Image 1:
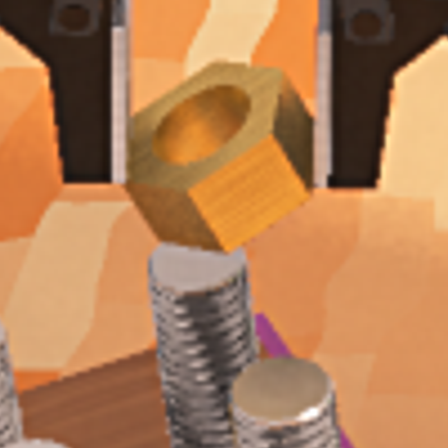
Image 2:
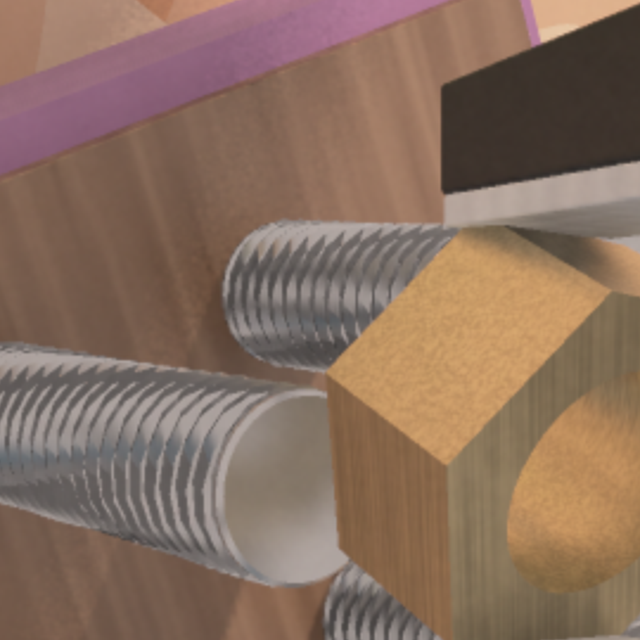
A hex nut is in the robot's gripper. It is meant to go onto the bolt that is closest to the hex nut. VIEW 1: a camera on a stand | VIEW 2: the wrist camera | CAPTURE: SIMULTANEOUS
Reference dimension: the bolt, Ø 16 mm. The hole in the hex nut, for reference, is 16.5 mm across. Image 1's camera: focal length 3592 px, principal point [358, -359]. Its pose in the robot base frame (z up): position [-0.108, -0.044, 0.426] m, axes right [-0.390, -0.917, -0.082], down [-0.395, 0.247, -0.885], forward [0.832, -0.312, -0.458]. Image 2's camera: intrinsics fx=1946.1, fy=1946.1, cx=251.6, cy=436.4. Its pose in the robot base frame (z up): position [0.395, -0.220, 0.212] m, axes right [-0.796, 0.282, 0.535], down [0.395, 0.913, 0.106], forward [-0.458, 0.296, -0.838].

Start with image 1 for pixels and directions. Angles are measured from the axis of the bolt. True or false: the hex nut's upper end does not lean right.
true
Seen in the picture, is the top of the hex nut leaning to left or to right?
left
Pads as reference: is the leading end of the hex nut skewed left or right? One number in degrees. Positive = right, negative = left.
+26.8
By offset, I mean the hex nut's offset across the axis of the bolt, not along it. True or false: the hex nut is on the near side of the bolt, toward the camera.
True
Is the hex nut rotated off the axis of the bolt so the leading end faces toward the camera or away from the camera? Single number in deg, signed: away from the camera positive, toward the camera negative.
+1.1
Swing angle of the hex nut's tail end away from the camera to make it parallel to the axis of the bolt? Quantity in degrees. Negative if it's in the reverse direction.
+1.1
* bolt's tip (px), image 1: [196, 258]
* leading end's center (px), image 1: [241, 188]
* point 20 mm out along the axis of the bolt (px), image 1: [182, 152]
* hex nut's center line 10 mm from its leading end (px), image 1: [212, 141]
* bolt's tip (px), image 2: [304, 489]
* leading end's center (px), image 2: [479, 394]
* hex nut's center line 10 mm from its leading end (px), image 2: [571, 459]
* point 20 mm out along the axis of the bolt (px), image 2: [468, 527]
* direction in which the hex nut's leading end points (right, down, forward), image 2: [-0.53, -0.45, 0.72]
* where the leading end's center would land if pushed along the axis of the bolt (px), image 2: [352, 376]
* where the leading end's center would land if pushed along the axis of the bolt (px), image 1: [251, 270]
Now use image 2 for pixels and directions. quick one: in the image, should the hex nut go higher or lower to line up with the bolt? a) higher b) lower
b
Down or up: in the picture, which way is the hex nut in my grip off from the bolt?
up
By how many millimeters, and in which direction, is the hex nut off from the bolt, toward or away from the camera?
2.6 mm away from the camera
